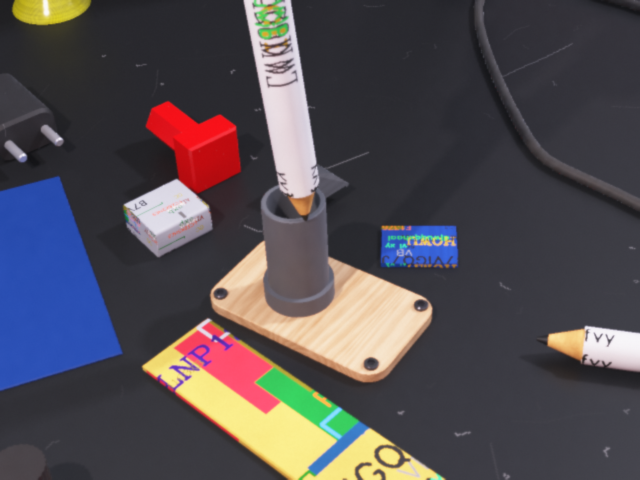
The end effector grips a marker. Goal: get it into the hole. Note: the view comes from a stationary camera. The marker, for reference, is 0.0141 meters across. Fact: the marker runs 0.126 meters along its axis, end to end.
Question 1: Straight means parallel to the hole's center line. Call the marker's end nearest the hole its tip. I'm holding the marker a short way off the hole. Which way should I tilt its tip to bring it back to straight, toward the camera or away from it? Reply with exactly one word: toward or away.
toward
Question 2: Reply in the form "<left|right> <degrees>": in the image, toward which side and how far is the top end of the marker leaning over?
left 5
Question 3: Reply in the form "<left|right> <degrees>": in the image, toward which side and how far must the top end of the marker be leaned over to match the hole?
right 5
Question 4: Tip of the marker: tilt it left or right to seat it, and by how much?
Left by 5°
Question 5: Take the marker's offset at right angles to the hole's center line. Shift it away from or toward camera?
Away
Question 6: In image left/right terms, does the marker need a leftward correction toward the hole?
Yes
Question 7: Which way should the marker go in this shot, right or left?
It should go left.
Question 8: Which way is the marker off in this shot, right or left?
It's off to the right.
